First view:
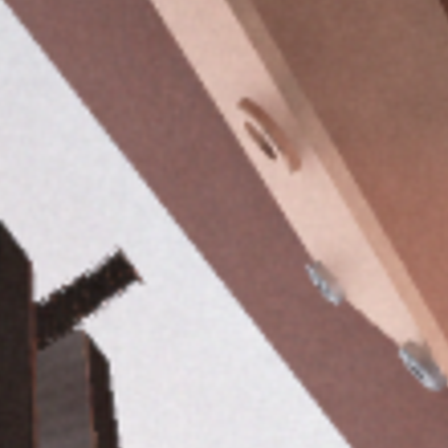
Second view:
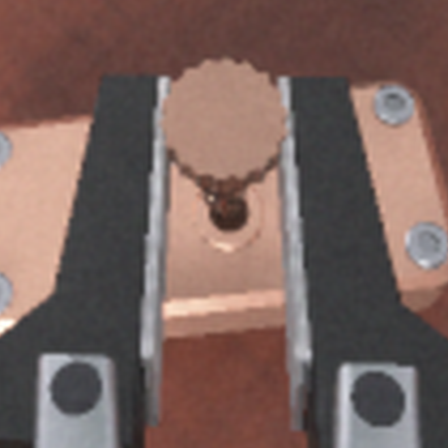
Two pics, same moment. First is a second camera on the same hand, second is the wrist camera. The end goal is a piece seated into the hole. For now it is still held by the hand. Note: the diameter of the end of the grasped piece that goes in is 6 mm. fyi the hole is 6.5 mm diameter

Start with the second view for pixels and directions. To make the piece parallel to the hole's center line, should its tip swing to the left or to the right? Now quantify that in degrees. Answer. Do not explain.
1 degree right
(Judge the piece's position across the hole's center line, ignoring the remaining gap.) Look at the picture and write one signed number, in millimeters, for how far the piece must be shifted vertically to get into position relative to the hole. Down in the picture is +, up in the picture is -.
-4.1 mm
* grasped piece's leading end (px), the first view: [131, 263]
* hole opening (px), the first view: [260, 141]
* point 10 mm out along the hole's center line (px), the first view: [196, 187]
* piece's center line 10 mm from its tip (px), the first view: [65, 308]
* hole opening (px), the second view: [228, 211]
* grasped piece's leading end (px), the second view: [224, 194]
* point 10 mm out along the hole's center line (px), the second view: [227, 192]
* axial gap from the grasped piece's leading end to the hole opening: 22.5 mm
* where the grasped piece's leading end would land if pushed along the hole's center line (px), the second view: [226, 238]
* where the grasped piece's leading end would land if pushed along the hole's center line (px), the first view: [279, 157]
